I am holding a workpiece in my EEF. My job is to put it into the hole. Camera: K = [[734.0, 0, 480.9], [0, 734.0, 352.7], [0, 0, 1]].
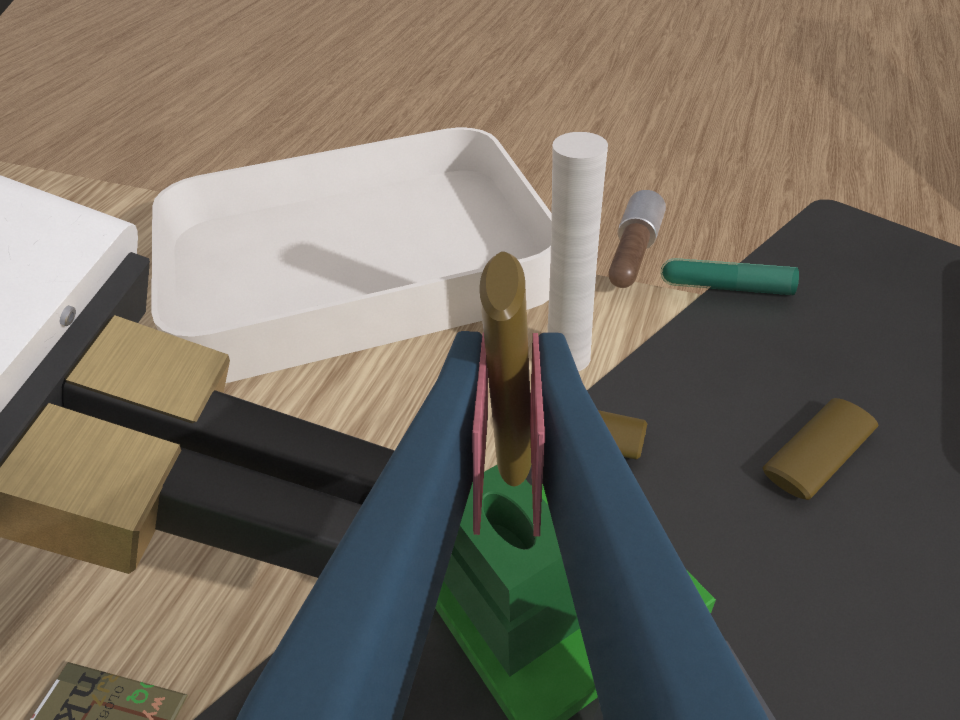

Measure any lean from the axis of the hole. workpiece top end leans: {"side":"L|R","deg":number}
{"side":"L","deg":2.0}
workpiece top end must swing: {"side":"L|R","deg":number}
{"side":"R","deg":2.0}
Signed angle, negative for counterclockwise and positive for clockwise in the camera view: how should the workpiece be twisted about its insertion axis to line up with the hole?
-35.7°
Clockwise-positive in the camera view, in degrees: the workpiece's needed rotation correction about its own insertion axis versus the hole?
-35.7°
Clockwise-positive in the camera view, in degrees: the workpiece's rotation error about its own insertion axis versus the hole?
35.7°
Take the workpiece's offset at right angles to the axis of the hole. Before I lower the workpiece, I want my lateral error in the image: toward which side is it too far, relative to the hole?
The right.
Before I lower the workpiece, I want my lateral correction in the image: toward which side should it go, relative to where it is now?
The left.
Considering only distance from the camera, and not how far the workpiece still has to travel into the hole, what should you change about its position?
Move it farther from the camera
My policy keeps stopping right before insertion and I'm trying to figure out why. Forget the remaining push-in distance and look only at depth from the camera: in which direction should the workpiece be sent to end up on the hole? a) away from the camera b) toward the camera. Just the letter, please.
a
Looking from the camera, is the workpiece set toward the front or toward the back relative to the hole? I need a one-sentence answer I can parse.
It is set toward the front.
